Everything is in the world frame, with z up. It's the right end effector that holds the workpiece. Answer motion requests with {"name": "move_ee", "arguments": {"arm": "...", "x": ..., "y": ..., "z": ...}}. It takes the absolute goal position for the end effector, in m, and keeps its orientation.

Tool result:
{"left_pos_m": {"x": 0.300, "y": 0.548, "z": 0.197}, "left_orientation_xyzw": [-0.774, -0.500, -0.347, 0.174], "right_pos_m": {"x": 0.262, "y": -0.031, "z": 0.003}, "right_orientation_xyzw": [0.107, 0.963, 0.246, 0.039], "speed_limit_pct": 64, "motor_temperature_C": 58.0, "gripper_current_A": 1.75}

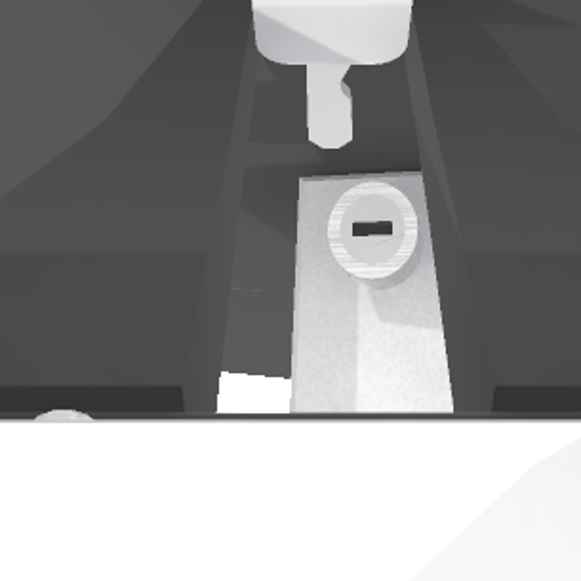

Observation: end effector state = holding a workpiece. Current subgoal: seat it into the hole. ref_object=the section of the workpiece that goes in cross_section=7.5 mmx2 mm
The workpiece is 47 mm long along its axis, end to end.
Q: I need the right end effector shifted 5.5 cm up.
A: {"name": "move_ee", "arguments": {"arm": "right", "x": 0.262, "y": -0.031, "z": 0.058}}
